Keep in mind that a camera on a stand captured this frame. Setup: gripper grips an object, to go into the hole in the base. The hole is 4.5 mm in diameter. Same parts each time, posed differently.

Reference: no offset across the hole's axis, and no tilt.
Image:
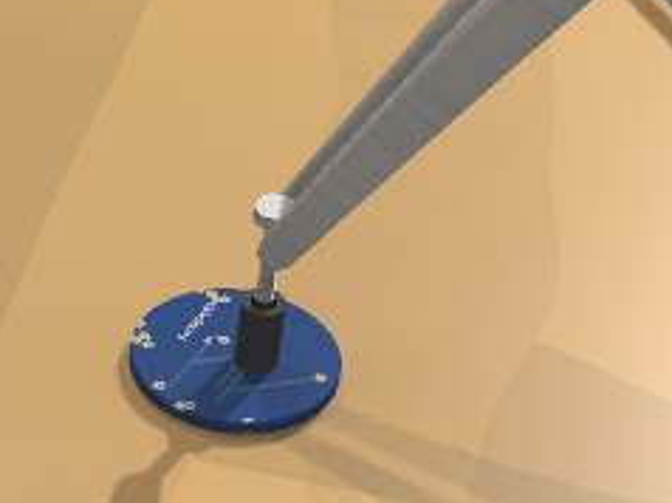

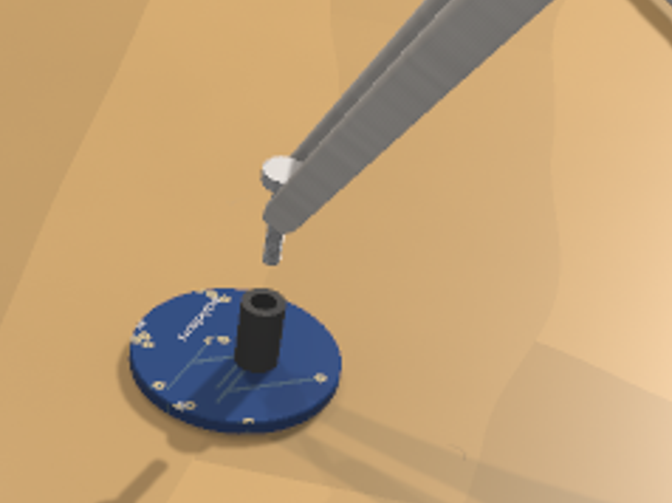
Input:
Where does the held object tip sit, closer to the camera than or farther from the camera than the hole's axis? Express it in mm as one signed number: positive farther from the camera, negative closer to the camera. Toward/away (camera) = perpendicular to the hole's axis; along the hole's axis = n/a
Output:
1.8

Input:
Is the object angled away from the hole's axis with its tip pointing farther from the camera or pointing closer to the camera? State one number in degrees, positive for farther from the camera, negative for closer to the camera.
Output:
2

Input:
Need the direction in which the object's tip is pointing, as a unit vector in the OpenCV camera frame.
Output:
[-0.06, 0.70, 0.71]

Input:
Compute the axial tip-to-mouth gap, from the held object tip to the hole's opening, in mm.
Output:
7.1

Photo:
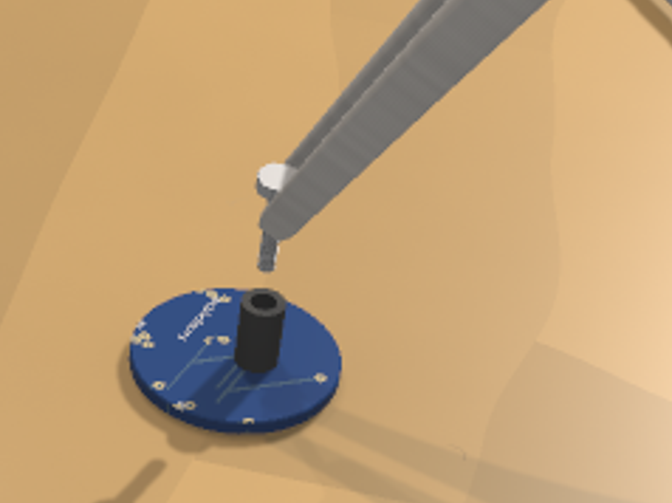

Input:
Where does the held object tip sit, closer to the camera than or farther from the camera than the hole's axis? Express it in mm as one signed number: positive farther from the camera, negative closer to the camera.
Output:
1.0

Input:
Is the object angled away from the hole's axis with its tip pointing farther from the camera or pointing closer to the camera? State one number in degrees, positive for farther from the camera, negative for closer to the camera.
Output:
2

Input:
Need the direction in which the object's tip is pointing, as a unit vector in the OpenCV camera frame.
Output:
[-0.06, 0.70, 0.71]

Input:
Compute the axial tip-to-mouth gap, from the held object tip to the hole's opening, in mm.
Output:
6.4

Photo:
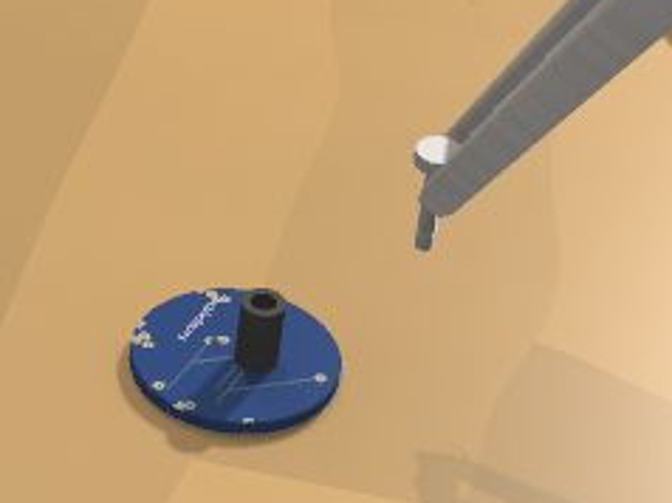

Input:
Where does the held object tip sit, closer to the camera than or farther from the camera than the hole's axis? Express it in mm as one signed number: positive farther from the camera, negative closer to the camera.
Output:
-3.9

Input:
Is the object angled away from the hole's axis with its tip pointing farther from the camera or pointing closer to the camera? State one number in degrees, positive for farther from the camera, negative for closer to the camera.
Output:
2

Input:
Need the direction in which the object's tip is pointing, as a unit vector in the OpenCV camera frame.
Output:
[-0.02, 0.70, 0.71]

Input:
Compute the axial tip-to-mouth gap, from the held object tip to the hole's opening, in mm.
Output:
18.8

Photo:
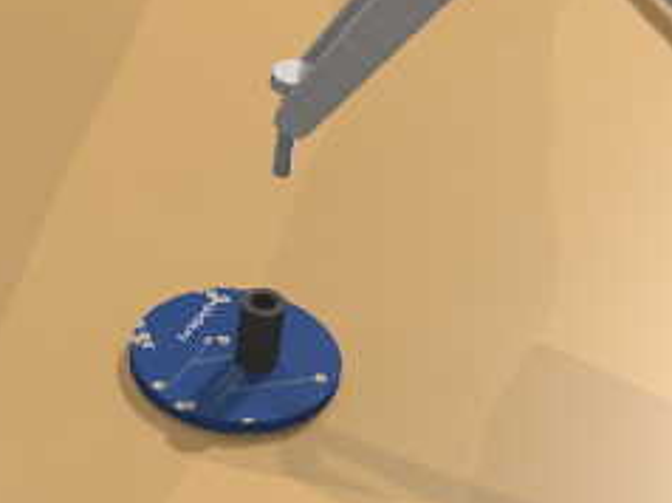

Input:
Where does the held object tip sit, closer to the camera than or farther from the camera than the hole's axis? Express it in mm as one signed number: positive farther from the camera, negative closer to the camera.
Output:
0.1

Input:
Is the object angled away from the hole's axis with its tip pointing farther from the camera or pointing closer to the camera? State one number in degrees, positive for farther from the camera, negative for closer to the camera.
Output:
0

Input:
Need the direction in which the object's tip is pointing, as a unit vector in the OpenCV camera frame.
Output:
[-0.05, 0.73, 0.68]

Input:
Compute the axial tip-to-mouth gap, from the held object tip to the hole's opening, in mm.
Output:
25.7

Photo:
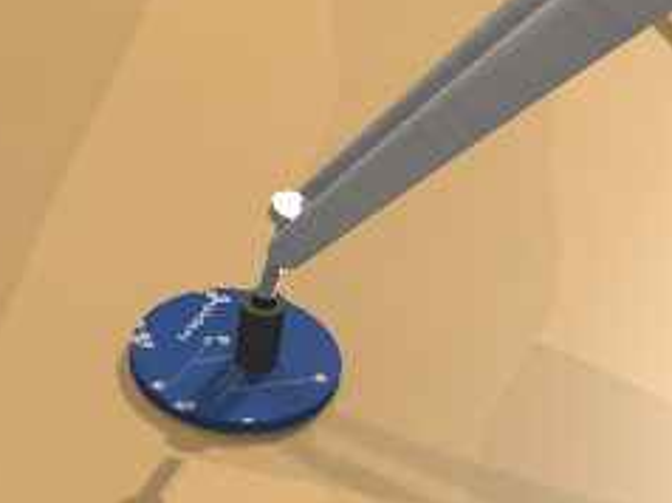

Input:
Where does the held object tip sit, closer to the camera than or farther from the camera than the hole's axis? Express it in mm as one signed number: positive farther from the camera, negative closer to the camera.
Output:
-2.1

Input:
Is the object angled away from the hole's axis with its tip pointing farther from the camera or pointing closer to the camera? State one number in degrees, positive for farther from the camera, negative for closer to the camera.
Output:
1

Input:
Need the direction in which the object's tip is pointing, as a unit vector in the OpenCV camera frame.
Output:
[-0.19, 0.69, 0.70]

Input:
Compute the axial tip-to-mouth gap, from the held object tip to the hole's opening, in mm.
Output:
3.3

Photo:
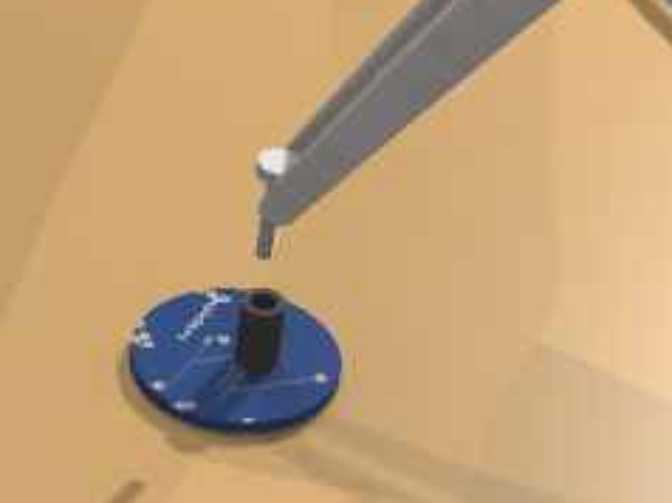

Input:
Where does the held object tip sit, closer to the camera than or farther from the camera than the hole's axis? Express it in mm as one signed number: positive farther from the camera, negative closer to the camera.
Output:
-0.2

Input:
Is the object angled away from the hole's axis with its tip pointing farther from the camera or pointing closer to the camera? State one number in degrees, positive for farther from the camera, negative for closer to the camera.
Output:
1

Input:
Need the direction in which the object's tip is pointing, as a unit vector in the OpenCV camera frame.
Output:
[-0.08, 0.71, 0.70]

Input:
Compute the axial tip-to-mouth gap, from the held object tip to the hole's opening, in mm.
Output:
9.8

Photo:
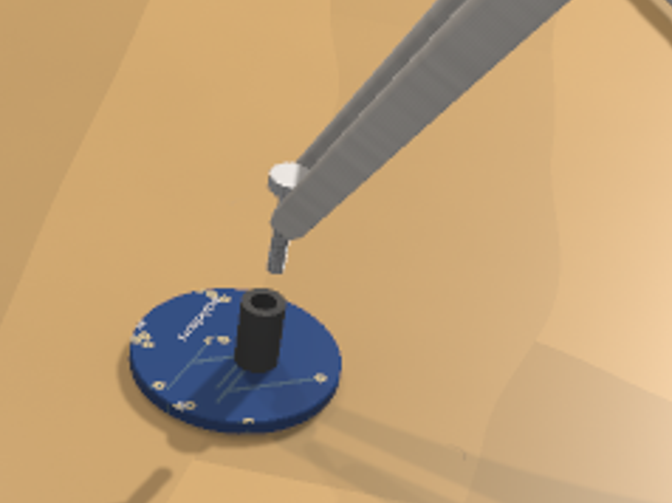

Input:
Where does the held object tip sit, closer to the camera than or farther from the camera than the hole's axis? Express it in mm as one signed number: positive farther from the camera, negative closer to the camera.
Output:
-0.2

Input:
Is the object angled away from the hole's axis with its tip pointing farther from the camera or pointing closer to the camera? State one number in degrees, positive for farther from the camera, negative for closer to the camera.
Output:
-1

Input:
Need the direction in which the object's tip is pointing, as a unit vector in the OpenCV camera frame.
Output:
[-0.09, 0.74, 0.67]

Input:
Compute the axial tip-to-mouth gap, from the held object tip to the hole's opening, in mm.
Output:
7.0
